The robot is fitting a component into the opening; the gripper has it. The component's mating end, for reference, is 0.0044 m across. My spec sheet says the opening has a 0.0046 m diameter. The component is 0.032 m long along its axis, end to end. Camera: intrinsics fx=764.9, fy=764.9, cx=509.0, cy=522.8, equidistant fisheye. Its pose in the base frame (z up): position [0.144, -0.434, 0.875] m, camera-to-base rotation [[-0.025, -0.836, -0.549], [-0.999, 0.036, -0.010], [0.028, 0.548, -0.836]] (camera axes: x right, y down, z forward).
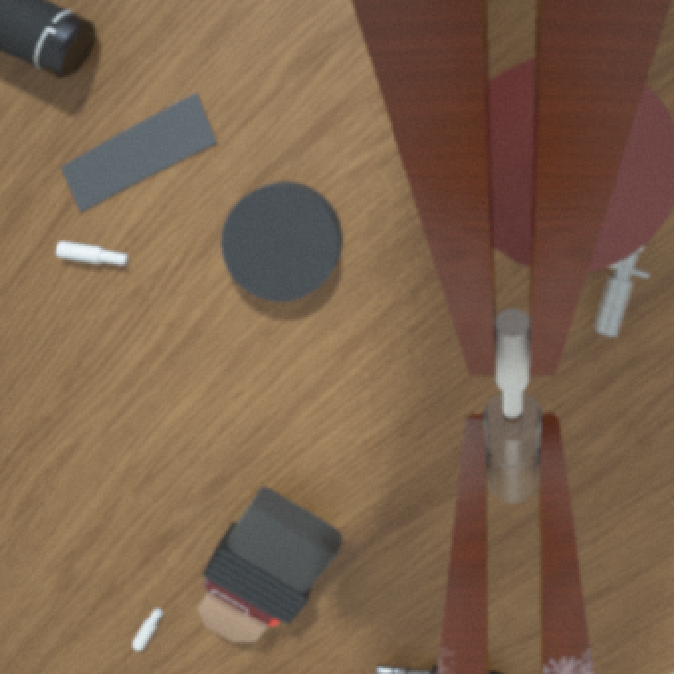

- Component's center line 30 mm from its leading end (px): (512, 330)
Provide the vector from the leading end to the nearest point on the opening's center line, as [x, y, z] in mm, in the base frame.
[3.0, -0.2, -4.4]
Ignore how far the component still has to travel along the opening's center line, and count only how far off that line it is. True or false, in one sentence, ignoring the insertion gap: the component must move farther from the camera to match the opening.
True, it must move farther from the camera.
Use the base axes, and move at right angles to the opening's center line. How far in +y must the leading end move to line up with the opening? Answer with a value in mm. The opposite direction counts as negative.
-0.2
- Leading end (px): (512, 409)
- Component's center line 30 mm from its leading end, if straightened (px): (512, 330)
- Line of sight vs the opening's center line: 30°
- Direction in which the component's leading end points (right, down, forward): [0.00, 0.38, 0.93]
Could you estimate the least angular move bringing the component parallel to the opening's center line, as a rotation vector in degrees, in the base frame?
[0, 0, 0]
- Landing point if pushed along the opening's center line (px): (512, 434)
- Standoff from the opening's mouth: 11.7 mm
